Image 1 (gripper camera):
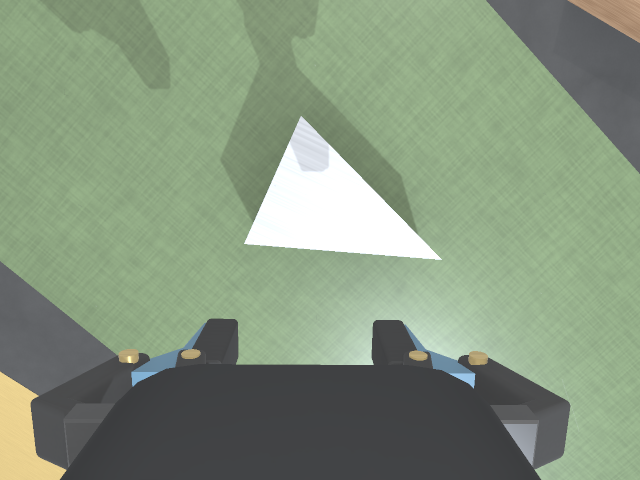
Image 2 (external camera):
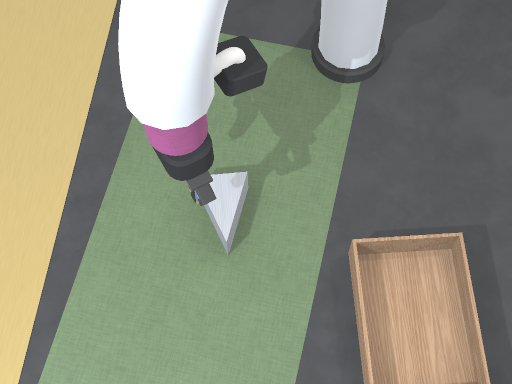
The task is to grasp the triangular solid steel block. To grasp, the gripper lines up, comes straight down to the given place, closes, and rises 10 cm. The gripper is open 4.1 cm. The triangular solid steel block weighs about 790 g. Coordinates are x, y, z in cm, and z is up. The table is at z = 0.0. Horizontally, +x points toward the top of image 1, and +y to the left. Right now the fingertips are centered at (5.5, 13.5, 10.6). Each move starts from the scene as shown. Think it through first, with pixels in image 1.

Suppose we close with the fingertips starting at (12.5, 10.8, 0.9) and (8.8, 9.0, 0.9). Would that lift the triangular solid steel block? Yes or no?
Open fingertips: (361, 118) and (396, 195)
Their height above the table: 0.9 cm
Way in: a finger hits the triangular solid steel block at (406, 228).
Answer: No

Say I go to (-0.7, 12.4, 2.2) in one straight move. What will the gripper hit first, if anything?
Path of the gripper's tip: (305, 339) to (328, 386)
Height above the table: 10.6 cm to 2.2 cm
Nothing is in the way.
Answer: Nothing
